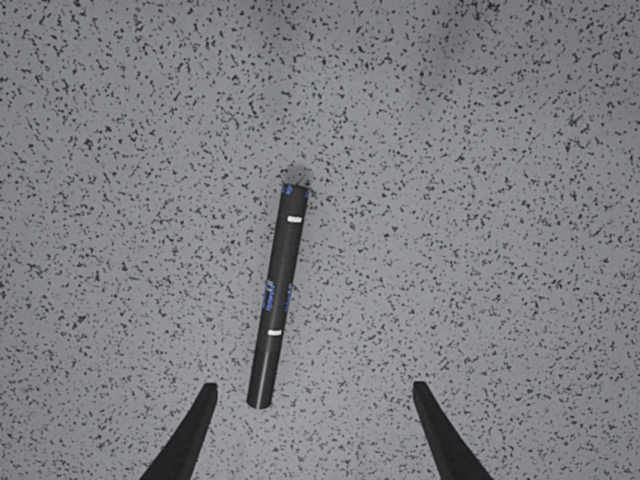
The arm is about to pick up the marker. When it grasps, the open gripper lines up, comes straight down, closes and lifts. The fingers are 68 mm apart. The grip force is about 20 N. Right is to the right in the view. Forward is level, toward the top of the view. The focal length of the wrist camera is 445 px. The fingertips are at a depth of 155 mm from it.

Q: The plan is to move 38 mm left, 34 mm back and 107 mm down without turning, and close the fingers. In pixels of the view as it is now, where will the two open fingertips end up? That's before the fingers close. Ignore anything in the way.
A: (194, 341) and (308, 340)

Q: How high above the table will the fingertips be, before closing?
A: 16 mm

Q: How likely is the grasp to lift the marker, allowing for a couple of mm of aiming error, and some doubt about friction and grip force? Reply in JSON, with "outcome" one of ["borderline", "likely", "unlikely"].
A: {"outcome": "unlikely"}

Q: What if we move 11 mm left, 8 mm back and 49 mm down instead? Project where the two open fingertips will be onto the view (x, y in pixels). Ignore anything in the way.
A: (217, 347) and (365, 346)

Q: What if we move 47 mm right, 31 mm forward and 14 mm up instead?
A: (359, 323) and (582, 322)

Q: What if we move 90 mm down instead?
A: (252, 298) and (377, 297)

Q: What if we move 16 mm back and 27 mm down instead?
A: (233, 389) and (396, 388)
